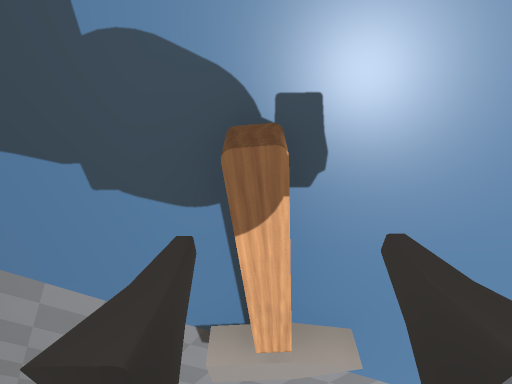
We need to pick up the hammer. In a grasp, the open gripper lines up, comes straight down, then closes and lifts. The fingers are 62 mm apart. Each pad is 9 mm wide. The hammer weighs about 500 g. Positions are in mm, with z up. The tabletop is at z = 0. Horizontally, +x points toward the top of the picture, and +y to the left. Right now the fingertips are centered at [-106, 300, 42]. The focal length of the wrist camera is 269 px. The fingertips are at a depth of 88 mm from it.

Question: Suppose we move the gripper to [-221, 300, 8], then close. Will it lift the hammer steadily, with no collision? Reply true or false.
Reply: true

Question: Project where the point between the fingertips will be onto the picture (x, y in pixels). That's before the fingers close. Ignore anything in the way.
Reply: [271, 323]

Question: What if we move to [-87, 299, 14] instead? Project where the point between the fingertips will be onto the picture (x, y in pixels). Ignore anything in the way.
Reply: [287, 149]

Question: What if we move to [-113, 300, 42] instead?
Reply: [287, 257]
